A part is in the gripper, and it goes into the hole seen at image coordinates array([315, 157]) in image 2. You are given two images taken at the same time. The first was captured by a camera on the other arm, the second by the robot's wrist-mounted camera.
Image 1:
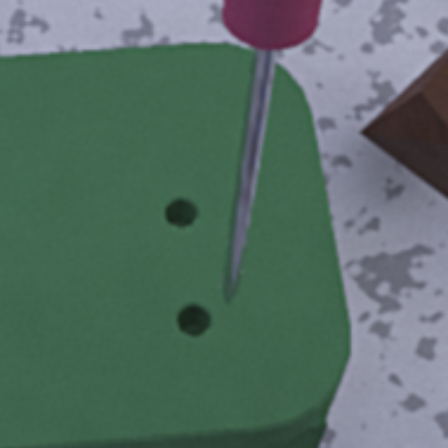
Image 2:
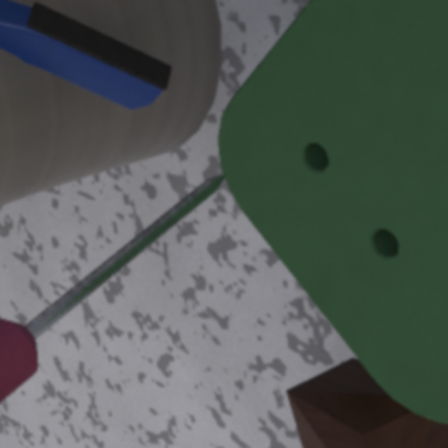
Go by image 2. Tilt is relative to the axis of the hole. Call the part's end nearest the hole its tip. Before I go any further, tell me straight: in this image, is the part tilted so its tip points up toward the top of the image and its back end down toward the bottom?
Yes
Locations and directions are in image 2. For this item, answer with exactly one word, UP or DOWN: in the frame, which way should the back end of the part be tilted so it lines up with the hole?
UP
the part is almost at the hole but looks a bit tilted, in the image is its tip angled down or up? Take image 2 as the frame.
its tip is angled up.
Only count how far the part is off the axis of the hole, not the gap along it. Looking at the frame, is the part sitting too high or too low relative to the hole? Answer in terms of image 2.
Too high
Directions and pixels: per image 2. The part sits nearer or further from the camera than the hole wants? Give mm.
Further, 3.3 mm.
